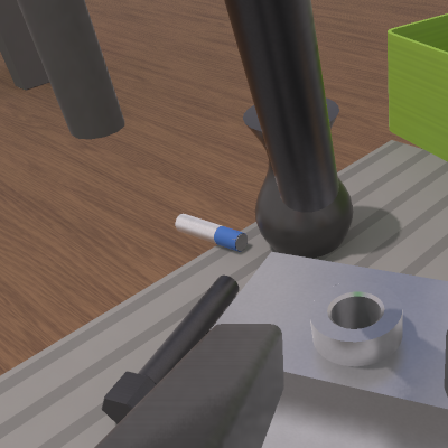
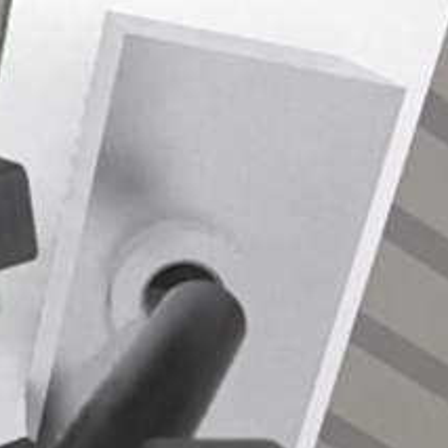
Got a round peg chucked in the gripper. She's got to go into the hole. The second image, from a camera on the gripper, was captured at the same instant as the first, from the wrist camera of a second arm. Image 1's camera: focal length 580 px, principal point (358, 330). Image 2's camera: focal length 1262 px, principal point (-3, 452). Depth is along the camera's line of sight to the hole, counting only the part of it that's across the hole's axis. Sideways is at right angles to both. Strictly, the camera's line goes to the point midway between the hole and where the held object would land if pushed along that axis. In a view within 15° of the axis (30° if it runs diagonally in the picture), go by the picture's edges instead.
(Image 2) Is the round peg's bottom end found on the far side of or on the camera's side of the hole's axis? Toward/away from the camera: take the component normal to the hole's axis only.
Camera's side
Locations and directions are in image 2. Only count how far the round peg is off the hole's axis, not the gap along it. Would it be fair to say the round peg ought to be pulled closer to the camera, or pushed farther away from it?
pushed
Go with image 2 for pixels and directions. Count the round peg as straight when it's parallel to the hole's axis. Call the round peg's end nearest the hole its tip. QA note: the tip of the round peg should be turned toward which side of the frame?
Left
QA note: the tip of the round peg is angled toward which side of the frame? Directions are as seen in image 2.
Right
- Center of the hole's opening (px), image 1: (355, 309)
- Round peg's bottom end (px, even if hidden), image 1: (310, 193)
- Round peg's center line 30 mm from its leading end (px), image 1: (281, 58)
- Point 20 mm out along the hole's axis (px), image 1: (350, 237)
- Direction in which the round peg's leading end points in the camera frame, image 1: [0.07, 0.47, 0.88]
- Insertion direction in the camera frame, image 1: [0.05, 0.74, 0.68]
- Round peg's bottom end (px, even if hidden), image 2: (202, 321)
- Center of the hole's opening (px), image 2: (182, 302)
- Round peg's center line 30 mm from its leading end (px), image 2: (146, 411)
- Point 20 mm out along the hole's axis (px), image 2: (201, 345)
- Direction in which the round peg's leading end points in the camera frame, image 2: [0.34, -0.40, 0.85]
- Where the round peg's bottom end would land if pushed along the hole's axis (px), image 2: (173, 256)
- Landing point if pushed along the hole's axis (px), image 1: (324, 312)
